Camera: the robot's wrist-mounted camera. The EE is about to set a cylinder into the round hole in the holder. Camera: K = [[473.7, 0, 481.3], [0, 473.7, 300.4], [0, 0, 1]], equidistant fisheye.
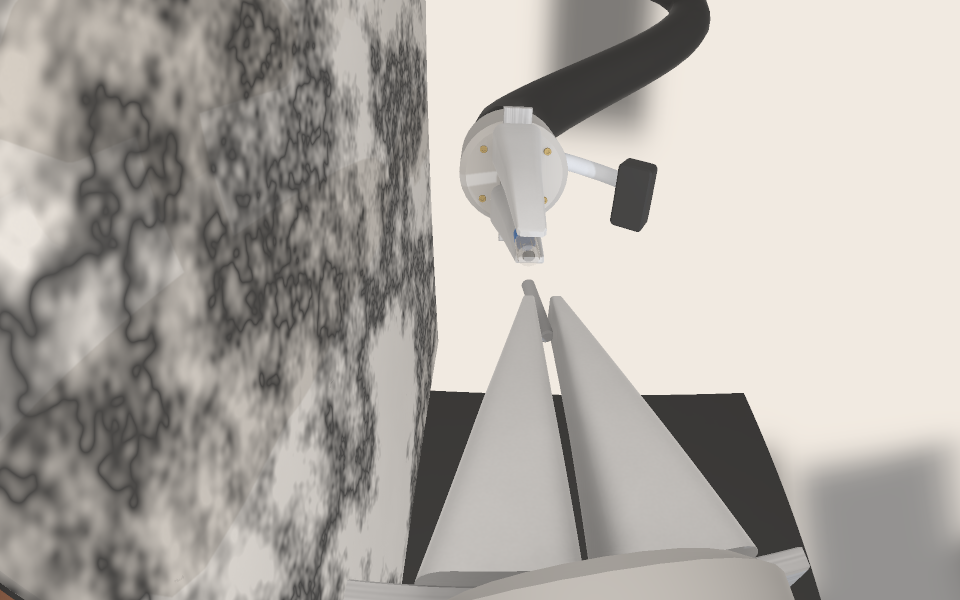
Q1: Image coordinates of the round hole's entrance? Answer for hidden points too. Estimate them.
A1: [528, 256]

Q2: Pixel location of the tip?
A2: [527, 283]

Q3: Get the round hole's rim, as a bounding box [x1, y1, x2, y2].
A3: [522, 250, 535, 261]

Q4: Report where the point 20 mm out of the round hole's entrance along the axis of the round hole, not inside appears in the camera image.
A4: [533, 279]

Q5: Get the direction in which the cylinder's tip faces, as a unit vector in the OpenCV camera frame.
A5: [-0.12, -0.58, 0.81]

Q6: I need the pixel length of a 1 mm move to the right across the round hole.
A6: 2.3

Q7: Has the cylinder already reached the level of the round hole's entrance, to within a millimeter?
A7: no

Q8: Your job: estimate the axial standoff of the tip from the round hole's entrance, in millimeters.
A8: 24

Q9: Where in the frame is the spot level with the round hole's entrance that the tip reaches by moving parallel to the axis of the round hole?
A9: [522, 256]

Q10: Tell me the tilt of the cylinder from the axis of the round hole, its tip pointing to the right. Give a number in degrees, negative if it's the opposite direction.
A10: -5.9

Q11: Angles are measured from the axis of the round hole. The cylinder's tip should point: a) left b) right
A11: b

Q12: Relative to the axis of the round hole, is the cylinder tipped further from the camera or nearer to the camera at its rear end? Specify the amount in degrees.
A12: 4.6° further

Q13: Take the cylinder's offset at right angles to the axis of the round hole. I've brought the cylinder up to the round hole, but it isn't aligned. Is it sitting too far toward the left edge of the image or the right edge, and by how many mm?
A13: The left edge, 3 mm

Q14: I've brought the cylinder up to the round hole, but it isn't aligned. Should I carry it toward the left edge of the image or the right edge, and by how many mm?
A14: The right edge, 3 mm

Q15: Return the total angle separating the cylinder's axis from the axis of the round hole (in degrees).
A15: 7.5
